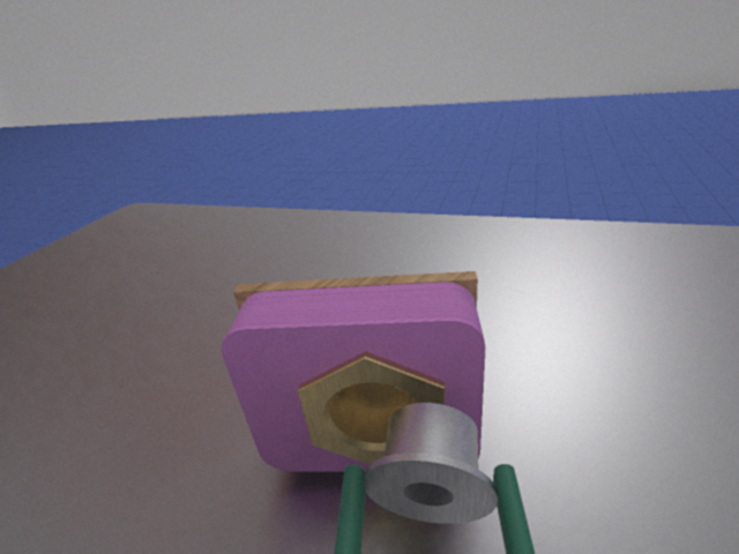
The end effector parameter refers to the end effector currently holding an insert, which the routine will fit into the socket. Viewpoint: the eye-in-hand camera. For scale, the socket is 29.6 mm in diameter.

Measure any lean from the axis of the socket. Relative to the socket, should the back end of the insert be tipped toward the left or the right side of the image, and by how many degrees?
Toward the right side, 6 degrees

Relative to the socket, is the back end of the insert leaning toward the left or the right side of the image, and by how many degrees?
Toward the left side, 6 degrees

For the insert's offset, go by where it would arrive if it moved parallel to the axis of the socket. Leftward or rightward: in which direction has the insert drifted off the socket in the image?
Rightward

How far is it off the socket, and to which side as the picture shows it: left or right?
18.5 mm to the right

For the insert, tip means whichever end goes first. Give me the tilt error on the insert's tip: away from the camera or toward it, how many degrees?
Toward the camera, 8°

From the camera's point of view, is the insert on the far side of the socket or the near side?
The near side

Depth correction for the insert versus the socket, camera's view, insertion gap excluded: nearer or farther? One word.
farther

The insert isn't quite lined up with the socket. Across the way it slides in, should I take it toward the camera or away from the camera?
away
